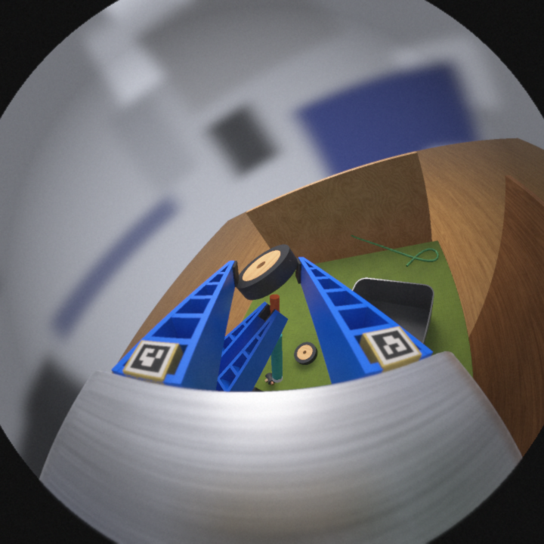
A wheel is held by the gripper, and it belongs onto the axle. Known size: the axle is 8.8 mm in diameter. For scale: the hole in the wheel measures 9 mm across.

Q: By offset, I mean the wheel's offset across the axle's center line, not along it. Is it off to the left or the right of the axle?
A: left
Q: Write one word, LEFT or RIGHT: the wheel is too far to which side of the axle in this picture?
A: LEFT
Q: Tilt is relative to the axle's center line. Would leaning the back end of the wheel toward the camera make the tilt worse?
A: Yes
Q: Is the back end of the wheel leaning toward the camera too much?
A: Yes
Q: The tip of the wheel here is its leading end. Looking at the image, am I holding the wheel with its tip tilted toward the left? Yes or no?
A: No
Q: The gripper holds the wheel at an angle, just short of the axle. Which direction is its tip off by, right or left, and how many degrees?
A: Right, 32 degrees
